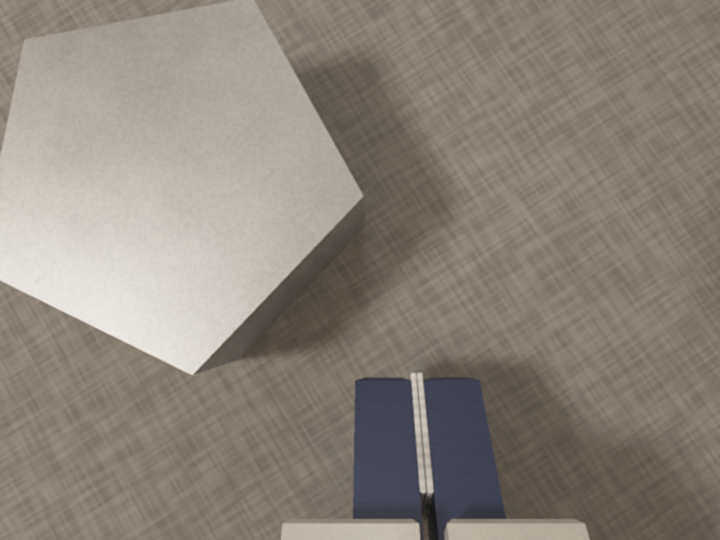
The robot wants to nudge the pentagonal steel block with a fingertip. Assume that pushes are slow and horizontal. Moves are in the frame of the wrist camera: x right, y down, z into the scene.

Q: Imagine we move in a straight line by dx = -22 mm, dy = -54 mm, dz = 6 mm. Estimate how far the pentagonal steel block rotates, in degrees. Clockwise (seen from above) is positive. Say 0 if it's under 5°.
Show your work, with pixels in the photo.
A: The push goes from [414, 390] to [316, 151].
In the photo, it goes mostly up.
The center of mass is at [191, 192].
The push's line passes right of the center of mass.
Pushing up, right of the center of mass, turns it counterclockwise.
Answer: -27

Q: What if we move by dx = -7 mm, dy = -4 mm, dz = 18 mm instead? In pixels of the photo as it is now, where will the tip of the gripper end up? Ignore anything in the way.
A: [380, 356]
